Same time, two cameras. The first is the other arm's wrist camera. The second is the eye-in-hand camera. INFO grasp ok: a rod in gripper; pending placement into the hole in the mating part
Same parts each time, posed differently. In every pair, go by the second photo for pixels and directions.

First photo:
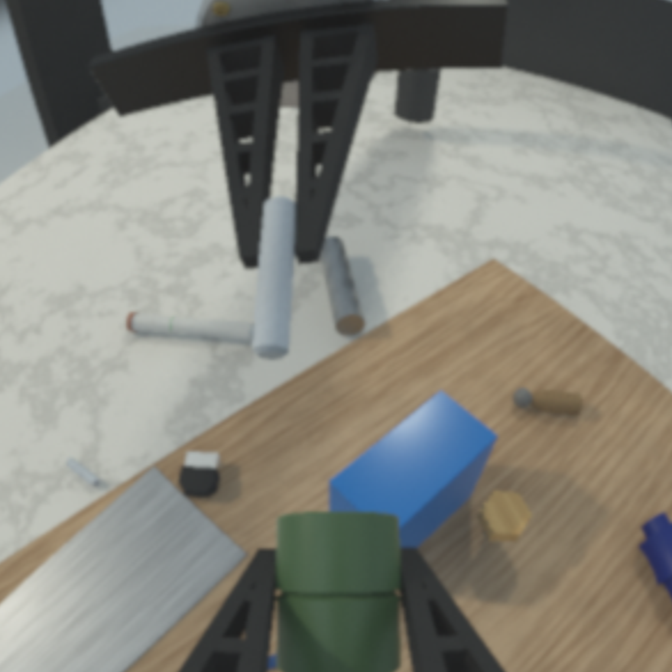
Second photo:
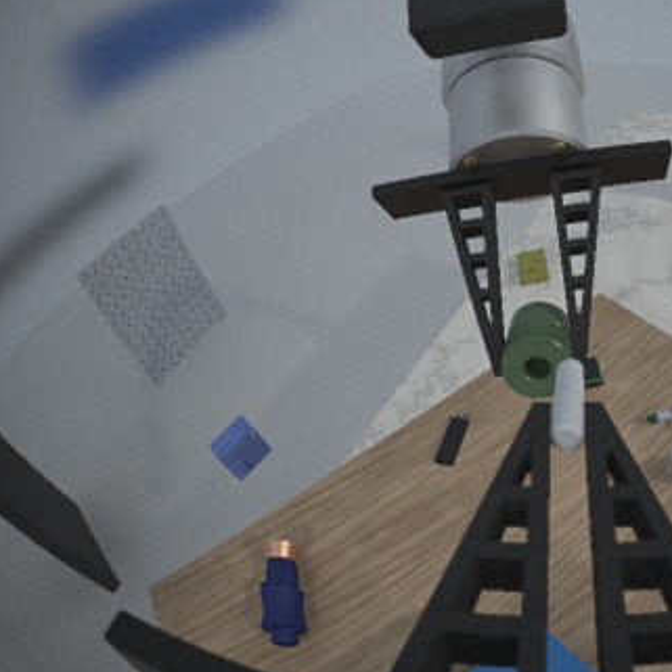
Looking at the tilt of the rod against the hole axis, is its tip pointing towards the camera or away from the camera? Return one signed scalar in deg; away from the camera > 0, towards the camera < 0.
6

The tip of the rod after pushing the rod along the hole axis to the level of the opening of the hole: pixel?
(568, 323)

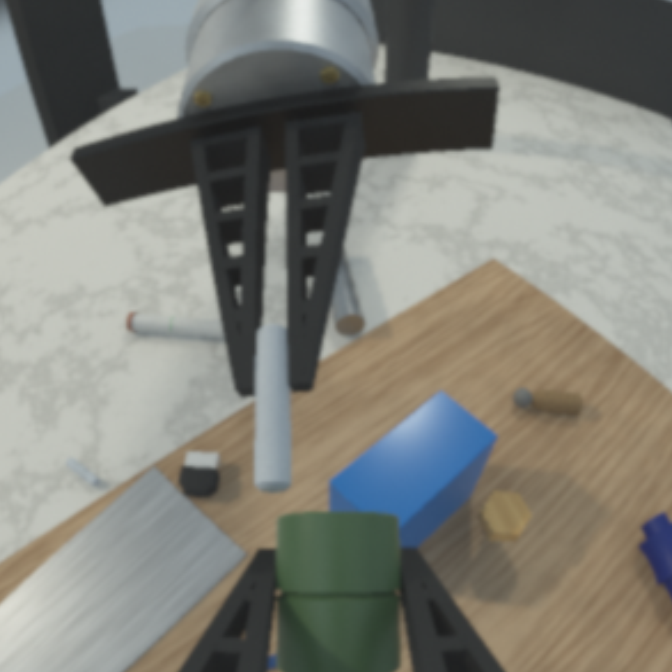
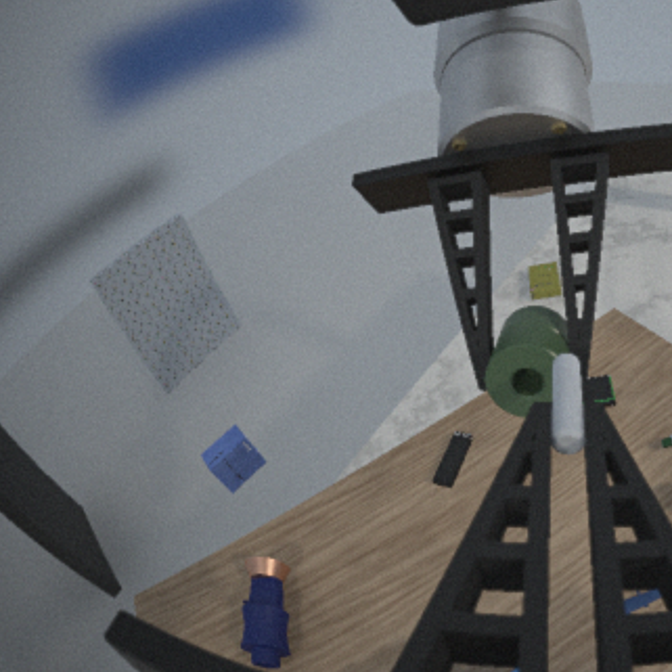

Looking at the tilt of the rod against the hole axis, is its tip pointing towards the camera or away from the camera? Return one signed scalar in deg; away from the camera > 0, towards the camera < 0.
-2

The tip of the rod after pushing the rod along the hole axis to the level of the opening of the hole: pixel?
(566, 355)

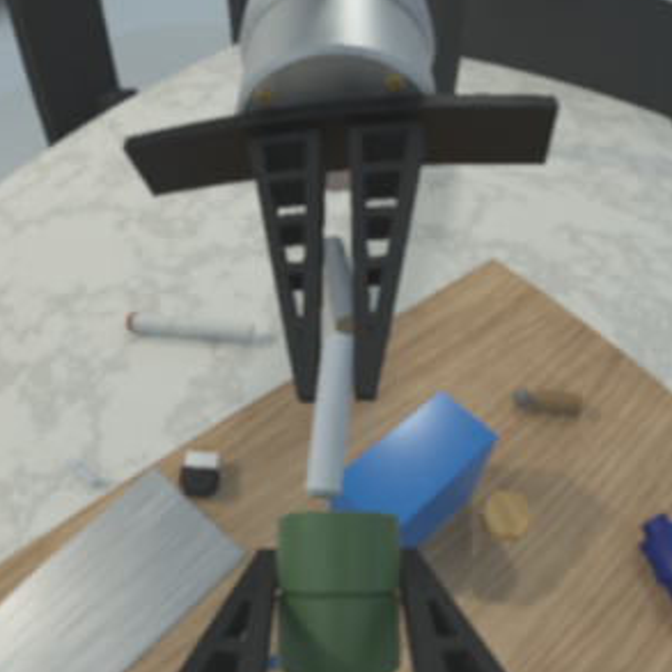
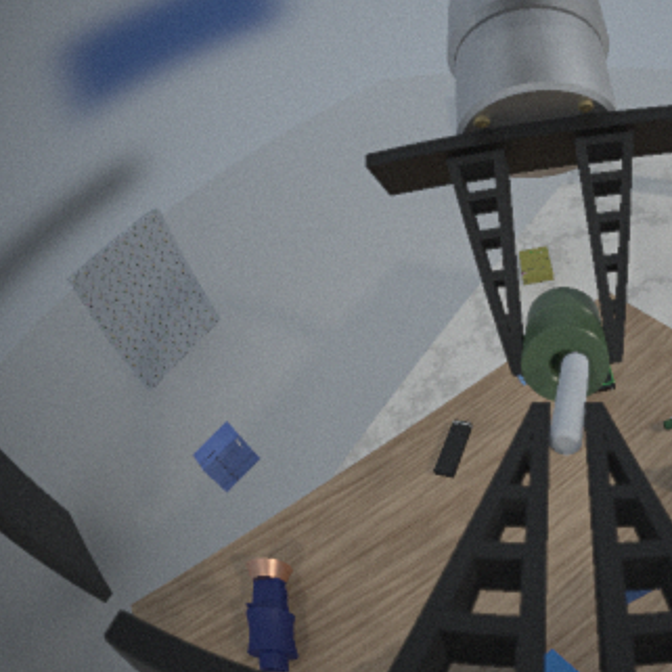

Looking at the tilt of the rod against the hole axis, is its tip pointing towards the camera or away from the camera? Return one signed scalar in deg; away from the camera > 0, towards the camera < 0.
-1

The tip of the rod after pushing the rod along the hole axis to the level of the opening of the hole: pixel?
(575, 355)
